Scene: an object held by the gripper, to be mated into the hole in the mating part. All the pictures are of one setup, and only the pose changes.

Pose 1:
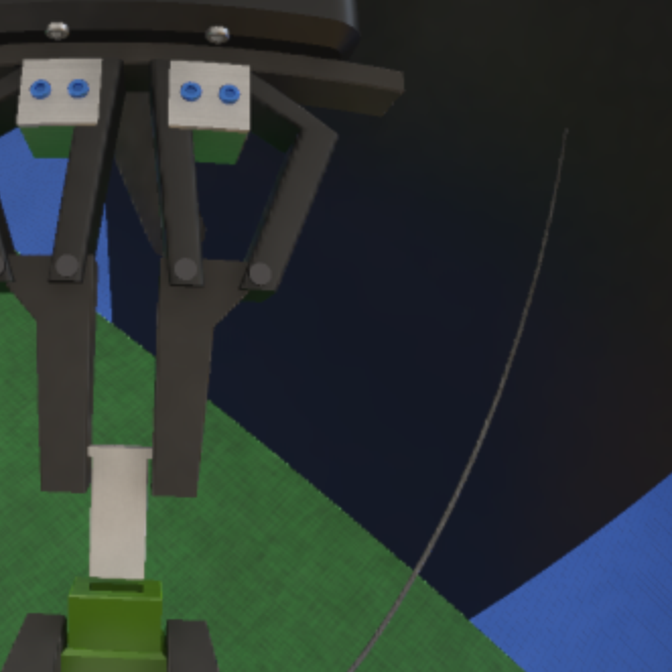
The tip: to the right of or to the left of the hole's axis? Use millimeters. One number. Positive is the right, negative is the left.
0.0
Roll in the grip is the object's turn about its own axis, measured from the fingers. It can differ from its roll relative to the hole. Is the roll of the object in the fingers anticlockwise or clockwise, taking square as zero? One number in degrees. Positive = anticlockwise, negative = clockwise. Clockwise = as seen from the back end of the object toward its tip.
0.0
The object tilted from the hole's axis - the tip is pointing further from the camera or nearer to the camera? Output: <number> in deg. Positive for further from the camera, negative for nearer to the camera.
0.0
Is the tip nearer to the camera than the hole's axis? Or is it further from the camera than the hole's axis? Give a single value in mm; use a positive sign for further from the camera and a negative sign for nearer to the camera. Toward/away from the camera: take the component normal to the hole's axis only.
0.0
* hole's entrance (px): (116, 587)

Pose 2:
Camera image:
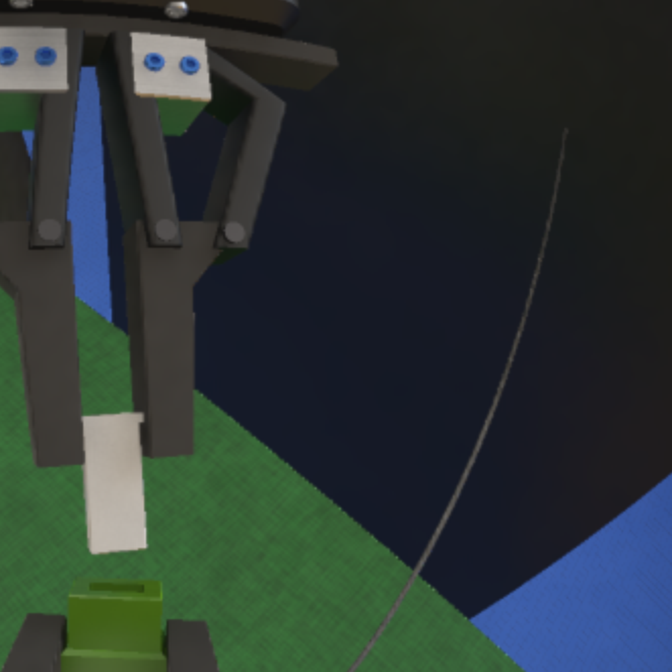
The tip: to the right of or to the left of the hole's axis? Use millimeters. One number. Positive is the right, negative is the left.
-0.1
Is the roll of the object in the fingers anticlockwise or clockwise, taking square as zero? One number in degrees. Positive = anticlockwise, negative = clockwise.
-3.4
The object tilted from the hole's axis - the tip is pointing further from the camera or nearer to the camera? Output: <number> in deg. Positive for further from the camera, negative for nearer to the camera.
-1.1
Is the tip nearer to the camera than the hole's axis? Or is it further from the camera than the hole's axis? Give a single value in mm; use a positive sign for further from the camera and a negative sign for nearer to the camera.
-3.5
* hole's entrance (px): (116, 587)

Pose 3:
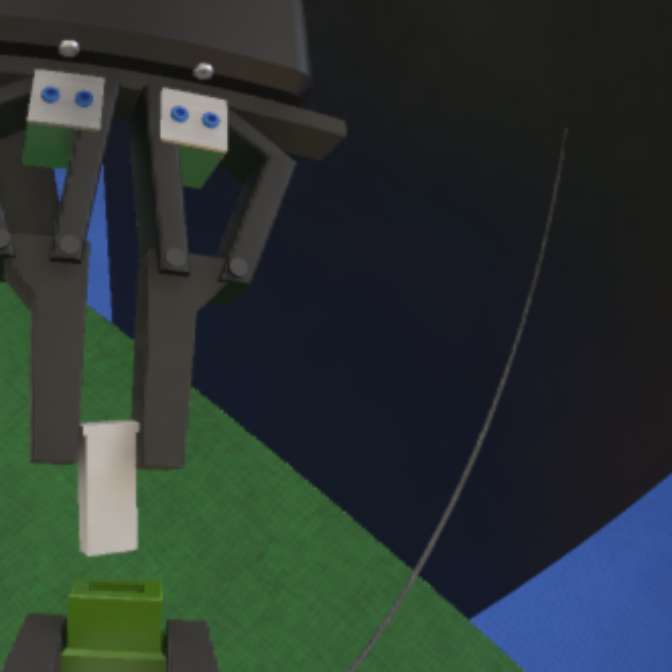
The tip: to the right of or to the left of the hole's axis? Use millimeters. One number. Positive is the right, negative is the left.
-2.1
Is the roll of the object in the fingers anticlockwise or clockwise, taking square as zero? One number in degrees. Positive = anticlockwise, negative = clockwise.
14.3
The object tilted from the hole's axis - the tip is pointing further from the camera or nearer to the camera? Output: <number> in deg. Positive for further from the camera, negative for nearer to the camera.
1.6
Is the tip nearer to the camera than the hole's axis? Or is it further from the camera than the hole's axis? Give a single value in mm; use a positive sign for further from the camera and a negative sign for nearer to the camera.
2.9
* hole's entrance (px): (116, 587)

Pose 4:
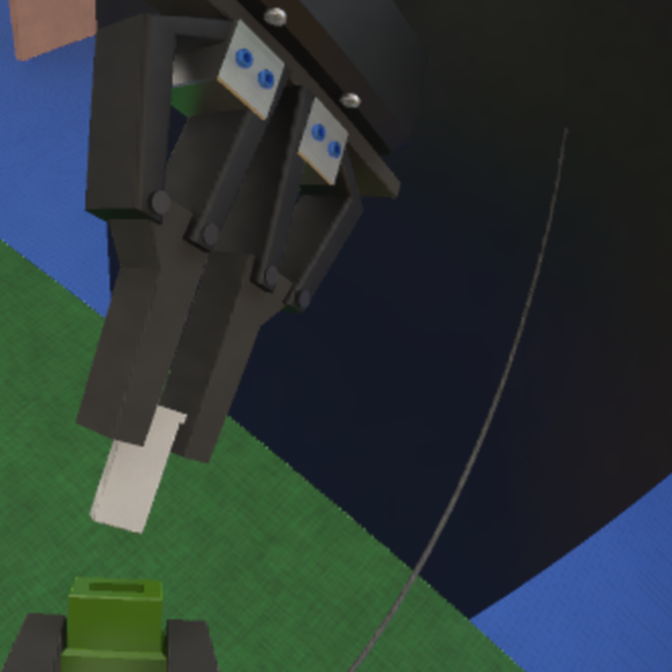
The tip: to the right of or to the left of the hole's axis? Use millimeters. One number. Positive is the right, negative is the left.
-0.7
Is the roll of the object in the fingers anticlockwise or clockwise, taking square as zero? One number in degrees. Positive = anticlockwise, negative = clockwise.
-29.6
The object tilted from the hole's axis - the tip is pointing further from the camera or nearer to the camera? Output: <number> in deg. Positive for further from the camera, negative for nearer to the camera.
-0.2
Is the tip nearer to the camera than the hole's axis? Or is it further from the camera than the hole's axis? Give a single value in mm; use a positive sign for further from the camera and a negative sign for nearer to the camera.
6.1
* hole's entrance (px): (116, 587)

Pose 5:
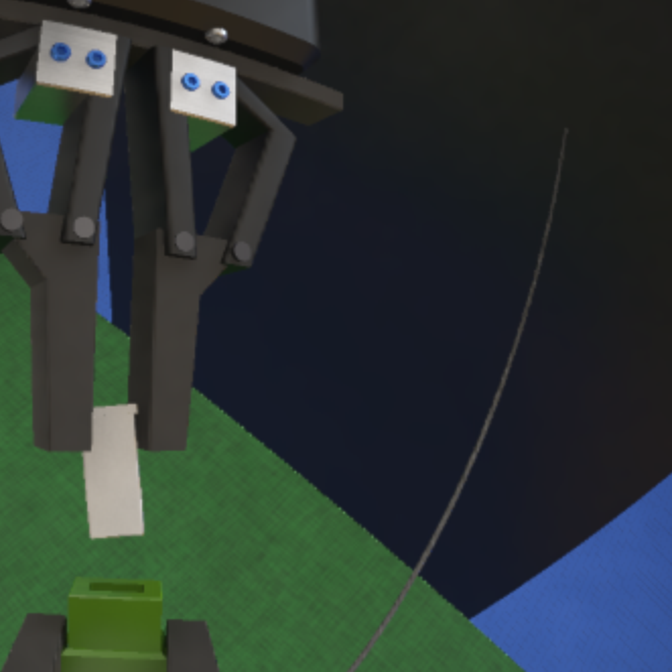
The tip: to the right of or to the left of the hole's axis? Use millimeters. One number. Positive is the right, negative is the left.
-0.1
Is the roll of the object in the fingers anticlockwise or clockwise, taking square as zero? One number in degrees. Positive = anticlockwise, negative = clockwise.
-25.5
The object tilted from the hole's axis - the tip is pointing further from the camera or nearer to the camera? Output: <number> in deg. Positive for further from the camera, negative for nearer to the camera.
-6.1
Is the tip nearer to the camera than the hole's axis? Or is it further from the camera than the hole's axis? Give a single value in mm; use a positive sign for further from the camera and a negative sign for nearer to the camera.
3.3
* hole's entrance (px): (116, 587)

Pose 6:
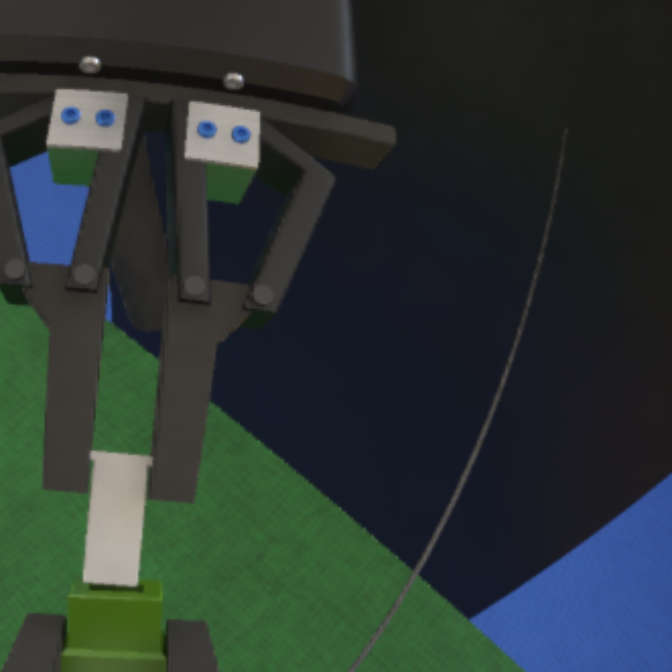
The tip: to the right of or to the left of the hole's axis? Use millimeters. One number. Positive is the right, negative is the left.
-1.6
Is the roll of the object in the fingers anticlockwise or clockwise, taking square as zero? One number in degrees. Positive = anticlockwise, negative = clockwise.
0.0
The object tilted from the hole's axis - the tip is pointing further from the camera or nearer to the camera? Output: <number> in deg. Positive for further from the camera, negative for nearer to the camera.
-8.2
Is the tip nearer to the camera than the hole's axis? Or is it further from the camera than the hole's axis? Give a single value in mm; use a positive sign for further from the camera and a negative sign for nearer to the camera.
-0.4
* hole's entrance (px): (116, 587)
